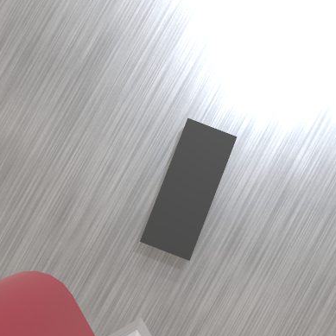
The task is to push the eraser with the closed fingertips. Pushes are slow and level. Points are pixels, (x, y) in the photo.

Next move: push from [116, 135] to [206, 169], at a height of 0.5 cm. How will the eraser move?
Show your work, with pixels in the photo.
In the photo, it goes mostly right.
The center of mass is at [188, 189].
The push's line passes above the center of mass.
Pushing right, above the center of mass, turns it clockwise.
Answer: It slides, and turns clockwise by about 40° (seen from above).
